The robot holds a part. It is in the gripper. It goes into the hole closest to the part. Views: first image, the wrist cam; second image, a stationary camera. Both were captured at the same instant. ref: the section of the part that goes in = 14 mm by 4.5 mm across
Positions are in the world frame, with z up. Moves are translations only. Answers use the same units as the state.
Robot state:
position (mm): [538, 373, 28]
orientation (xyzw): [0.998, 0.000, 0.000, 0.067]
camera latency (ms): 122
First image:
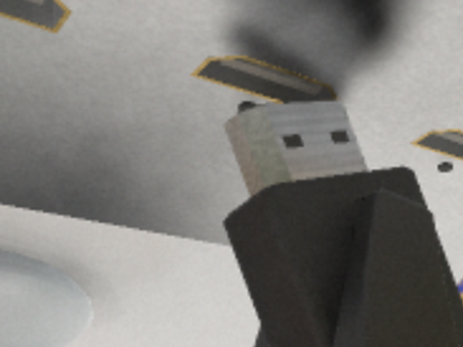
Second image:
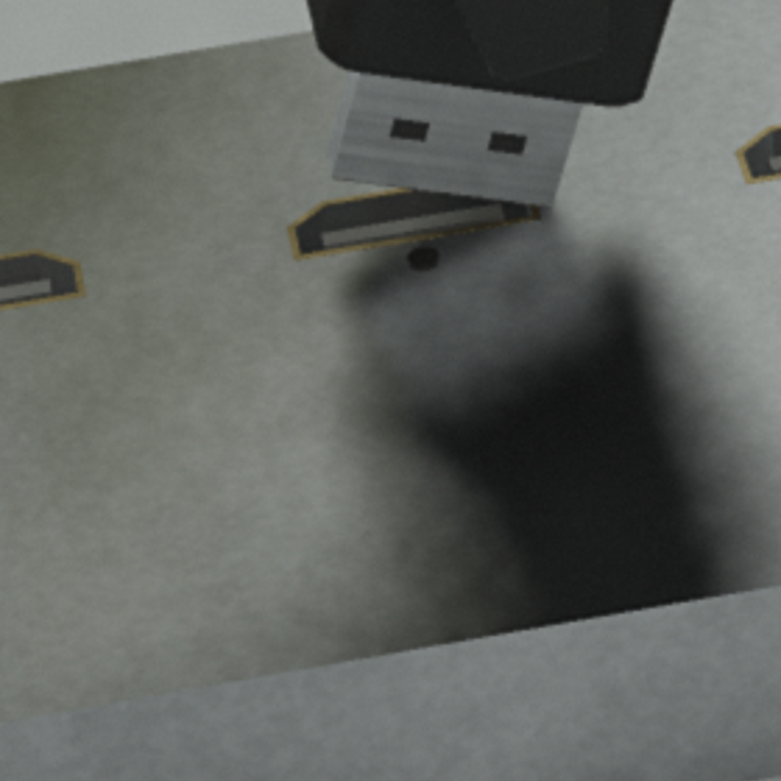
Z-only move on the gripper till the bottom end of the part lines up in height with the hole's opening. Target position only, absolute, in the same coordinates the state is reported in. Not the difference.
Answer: [538, 373, 26]
